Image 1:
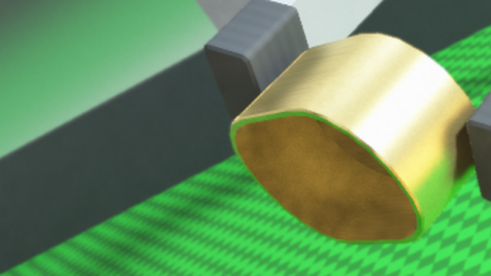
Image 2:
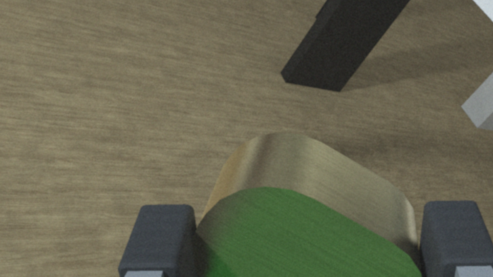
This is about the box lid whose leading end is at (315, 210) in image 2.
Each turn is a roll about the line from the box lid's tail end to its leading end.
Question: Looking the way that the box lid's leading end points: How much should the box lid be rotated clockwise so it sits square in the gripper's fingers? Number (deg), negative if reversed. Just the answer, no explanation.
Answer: -32
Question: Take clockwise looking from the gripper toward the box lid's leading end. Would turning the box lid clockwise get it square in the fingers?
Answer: no
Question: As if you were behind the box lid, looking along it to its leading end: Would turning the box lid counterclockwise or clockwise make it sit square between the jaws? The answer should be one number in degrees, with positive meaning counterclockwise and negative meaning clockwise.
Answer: 32
